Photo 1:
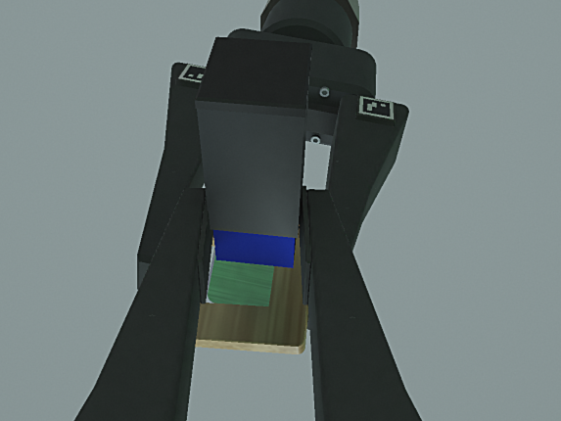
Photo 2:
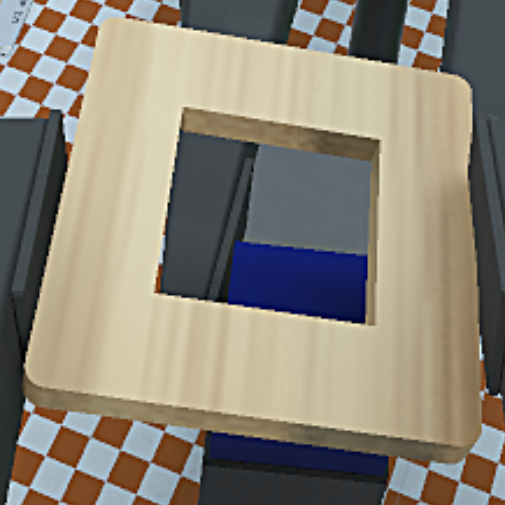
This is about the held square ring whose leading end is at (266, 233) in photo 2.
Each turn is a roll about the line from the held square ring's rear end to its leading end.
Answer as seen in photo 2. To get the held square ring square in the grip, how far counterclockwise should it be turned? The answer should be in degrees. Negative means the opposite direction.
4

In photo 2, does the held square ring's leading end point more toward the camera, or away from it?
away
